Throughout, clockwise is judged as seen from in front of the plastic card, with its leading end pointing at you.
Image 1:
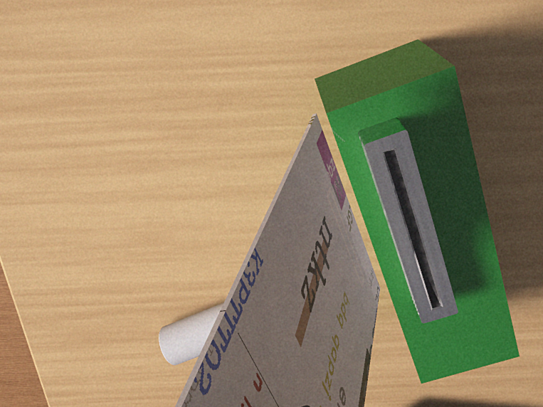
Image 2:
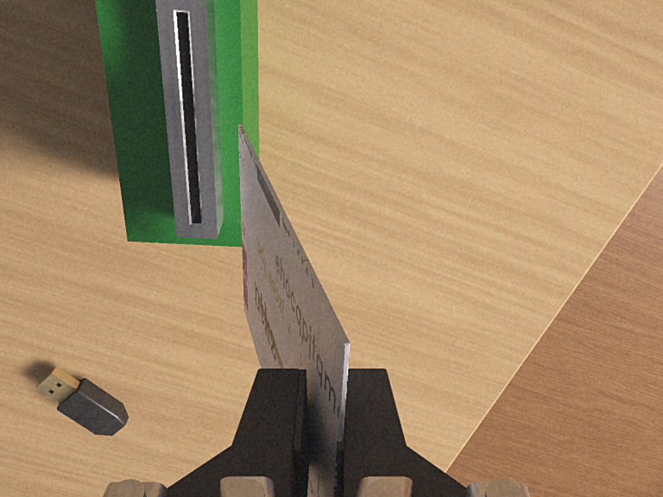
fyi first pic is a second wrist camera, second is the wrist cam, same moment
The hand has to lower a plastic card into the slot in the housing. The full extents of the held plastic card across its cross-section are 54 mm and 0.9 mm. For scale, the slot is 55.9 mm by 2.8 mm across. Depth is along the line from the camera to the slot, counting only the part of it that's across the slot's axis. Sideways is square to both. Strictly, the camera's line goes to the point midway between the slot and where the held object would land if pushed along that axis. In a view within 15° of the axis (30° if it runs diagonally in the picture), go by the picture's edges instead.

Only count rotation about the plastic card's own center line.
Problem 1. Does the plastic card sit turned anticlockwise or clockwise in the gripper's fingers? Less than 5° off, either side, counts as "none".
none
